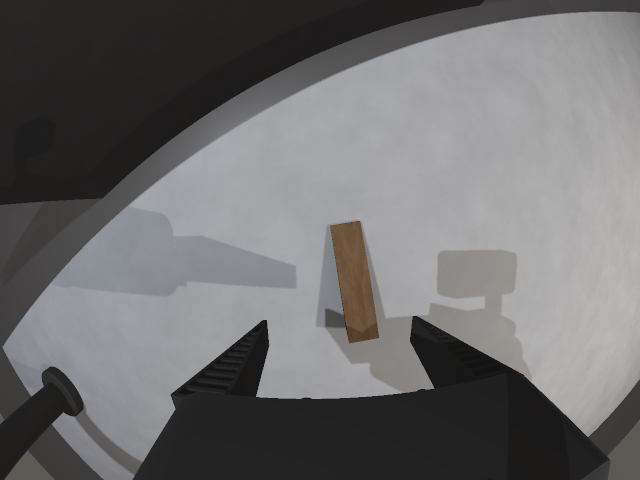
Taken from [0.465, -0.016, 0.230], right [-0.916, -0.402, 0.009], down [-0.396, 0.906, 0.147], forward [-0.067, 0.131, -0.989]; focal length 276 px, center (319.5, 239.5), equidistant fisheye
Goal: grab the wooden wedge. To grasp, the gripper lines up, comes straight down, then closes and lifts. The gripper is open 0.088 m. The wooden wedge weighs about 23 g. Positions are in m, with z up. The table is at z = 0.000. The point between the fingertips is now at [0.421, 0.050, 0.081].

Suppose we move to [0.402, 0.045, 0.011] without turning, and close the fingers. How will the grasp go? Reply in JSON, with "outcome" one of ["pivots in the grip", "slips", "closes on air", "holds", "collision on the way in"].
{"outcome": "holds"}

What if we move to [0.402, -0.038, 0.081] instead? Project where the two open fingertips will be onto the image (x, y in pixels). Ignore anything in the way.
[358, 210] and [493, 212]

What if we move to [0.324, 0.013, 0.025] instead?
[406, 304] and [493, 296]

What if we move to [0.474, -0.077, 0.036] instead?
[278, 119] and [399, 120]

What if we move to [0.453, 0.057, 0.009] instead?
[244, 285] and [348, 285]

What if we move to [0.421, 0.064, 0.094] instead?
[256, 361] and [406, 357]

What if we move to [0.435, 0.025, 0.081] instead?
[261, 288] and [412, 285]

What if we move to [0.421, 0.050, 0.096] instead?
[264, 345] and [418, 339]

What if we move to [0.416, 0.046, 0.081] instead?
[278, 331] and [420, 325]
